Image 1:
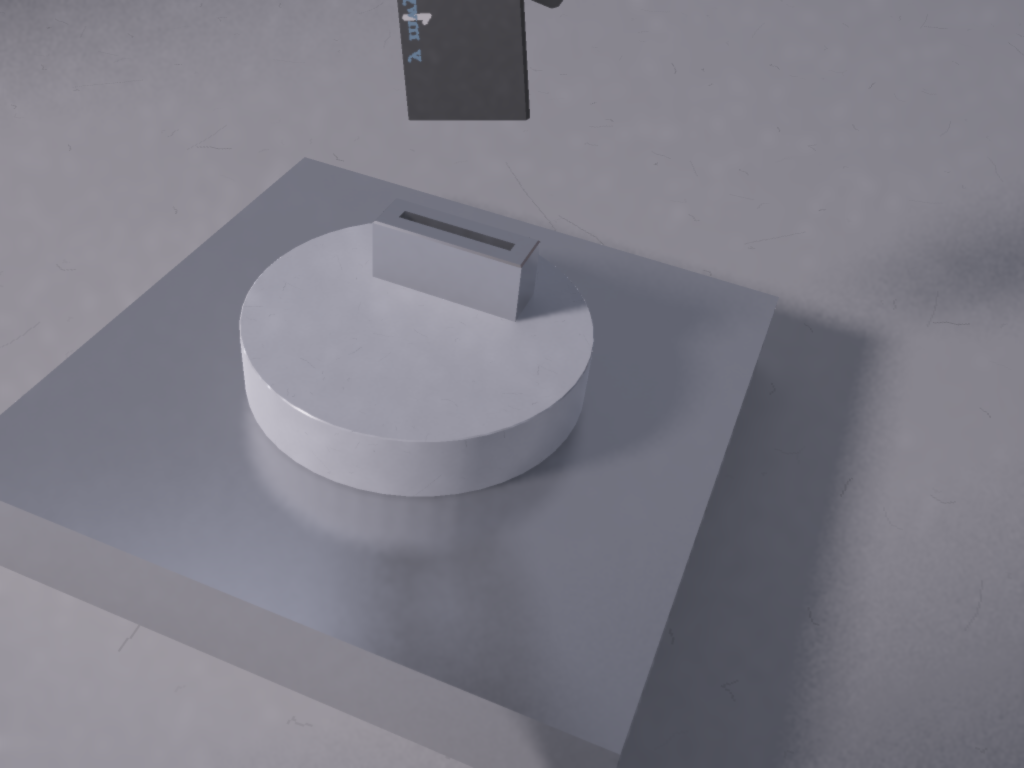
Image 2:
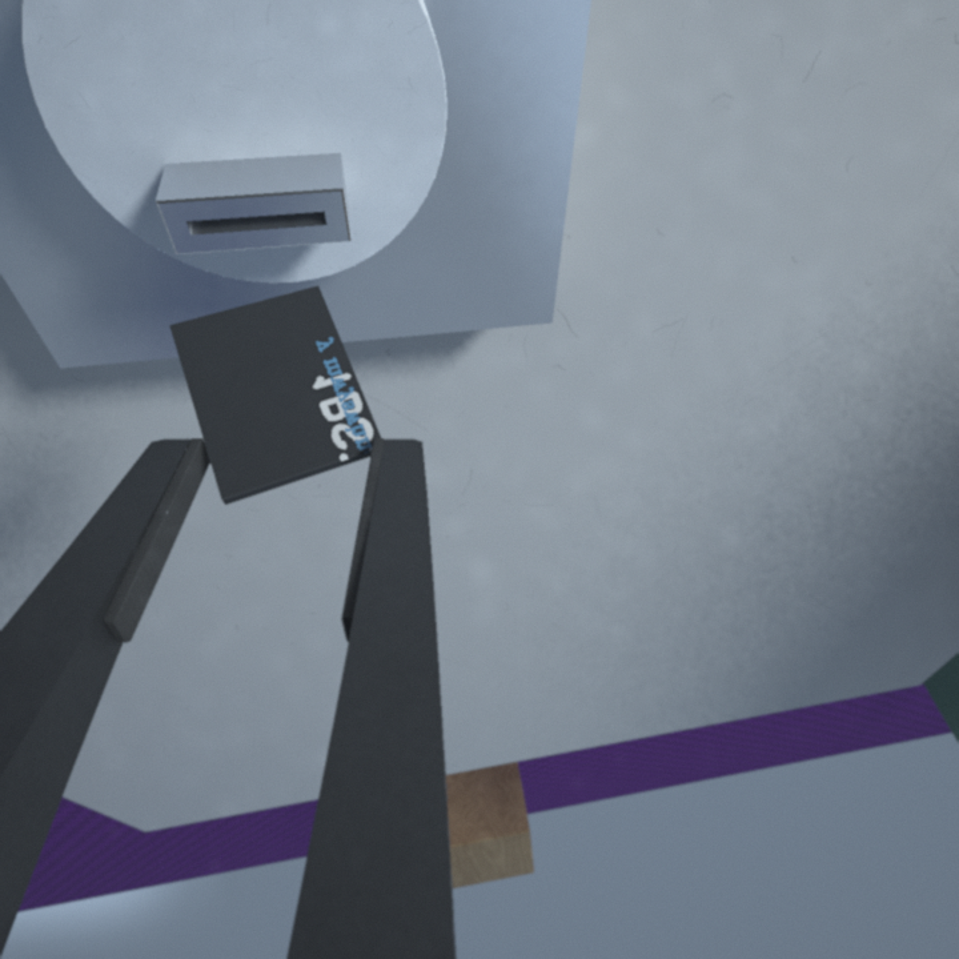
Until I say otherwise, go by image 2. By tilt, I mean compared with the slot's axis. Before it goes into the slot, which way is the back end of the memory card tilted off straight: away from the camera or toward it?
The back end is tilted 9.5° away from the camera.
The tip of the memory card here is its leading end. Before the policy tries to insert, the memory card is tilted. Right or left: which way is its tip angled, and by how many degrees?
Left, 18.4 degrees
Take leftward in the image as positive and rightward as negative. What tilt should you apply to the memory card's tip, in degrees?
-18.4°
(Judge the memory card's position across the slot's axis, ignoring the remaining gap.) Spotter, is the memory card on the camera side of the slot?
No
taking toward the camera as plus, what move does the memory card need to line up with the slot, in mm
+1 mm
